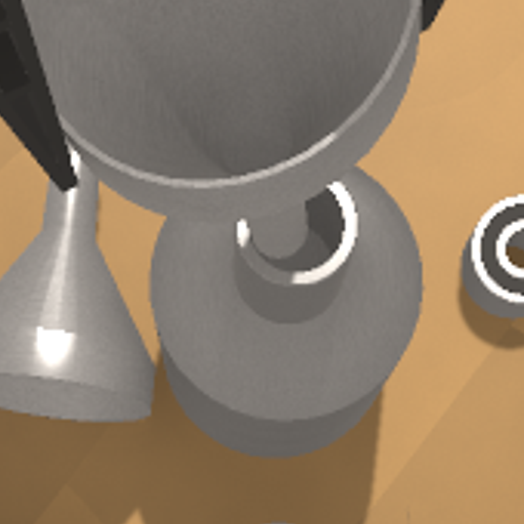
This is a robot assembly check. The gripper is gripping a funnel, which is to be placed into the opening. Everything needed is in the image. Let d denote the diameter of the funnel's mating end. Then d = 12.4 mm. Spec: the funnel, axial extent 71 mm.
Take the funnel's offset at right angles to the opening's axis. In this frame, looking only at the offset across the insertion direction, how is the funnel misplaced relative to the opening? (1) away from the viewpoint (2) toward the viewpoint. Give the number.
2

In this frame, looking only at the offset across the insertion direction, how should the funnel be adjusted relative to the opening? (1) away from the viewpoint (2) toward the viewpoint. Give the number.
1

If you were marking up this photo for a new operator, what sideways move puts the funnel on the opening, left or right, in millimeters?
Right, 3 mm

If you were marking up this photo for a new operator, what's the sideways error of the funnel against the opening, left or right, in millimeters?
Left, 3 mm

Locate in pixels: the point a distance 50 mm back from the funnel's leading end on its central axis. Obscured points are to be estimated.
[239, 80]

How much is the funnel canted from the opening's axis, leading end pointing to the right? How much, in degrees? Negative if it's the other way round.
9

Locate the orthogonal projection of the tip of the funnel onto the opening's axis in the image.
[296, 222]

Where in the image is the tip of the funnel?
[279, 230]

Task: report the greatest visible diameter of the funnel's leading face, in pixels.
57 px

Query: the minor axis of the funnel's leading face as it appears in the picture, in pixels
53 px

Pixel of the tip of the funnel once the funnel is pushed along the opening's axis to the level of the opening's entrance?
[279, 232]

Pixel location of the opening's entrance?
[296, 224]

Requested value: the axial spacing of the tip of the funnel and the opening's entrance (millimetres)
1 mm
